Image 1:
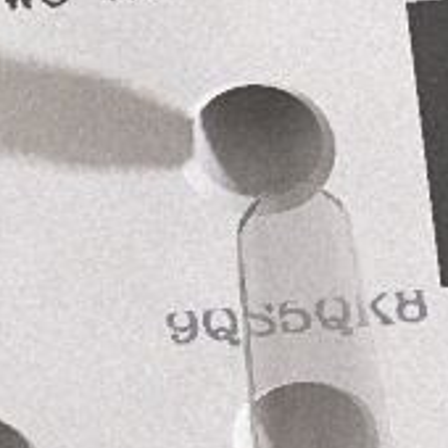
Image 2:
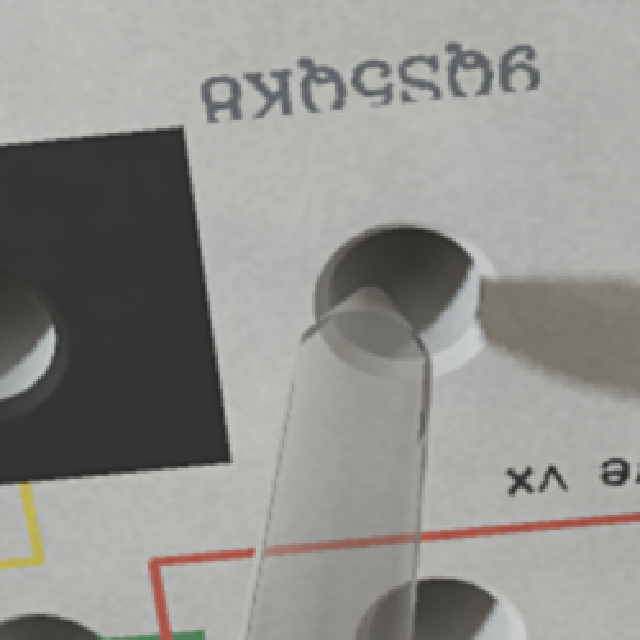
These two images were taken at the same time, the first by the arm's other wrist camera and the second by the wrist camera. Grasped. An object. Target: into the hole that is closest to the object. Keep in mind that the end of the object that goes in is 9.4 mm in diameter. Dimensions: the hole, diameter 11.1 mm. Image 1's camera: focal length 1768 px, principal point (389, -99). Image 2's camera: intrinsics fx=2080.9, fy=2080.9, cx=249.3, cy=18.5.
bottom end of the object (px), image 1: (287, 180)
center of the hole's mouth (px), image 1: (256, 148)
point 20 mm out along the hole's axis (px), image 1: (237, 295)
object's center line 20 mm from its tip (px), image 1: (307, 327)
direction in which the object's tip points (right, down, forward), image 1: [-0.12, -0.39, 0.91]
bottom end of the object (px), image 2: (371, 300)
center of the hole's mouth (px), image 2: (406, 302)
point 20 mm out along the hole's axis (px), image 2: (429, 474)
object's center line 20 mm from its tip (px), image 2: (347, 480)
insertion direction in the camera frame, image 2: [0.00, -0.41, 0.91]
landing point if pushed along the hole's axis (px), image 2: (369, 283)
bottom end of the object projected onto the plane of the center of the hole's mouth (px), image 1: (288, 165)
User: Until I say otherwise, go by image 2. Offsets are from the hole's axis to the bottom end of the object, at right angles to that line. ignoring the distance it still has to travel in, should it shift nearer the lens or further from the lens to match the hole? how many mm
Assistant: further from the lens, 2 mm
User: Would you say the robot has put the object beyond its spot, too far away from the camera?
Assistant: No
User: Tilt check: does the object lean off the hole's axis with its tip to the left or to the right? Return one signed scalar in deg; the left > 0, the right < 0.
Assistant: -7
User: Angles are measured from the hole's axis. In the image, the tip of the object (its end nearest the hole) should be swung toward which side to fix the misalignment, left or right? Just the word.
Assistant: left
